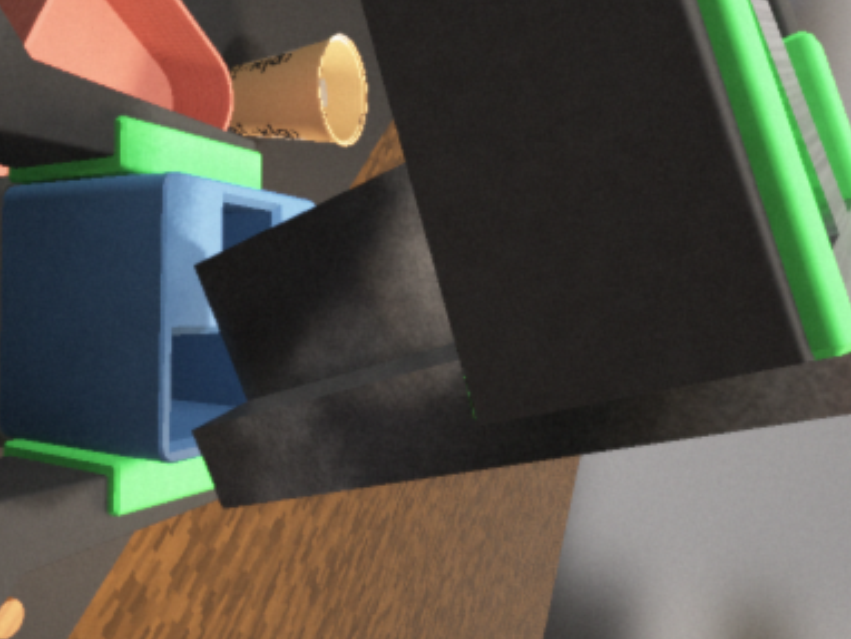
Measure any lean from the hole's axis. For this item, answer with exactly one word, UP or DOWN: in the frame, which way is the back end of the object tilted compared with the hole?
UP
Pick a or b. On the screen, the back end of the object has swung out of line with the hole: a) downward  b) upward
b
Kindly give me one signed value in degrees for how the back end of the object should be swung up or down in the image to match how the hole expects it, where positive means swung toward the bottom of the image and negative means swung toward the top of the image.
+16°
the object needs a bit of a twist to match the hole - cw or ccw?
cw
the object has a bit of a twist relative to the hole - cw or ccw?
ccw
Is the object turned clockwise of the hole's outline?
No.
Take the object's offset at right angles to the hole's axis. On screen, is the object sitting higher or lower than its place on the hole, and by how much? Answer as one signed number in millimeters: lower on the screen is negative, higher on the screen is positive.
-5 mm
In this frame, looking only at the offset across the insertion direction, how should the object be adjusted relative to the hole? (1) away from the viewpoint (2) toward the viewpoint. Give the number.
1
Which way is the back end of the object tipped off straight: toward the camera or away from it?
The back end is tipped toward the camera.
